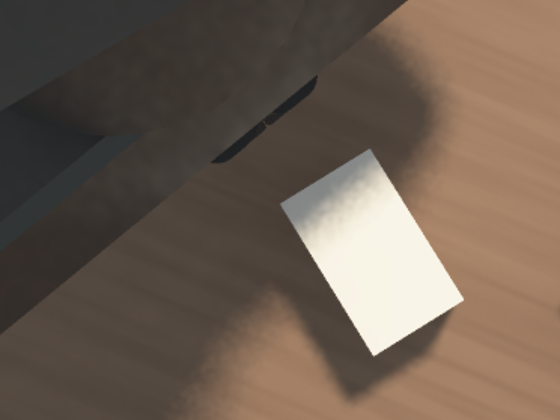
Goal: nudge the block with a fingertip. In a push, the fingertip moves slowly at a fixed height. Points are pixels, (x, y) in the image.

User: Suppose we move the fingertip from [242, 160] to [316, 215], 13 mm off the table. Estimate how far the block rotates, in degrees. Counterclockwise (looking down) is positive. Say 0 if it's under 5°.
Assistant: 0
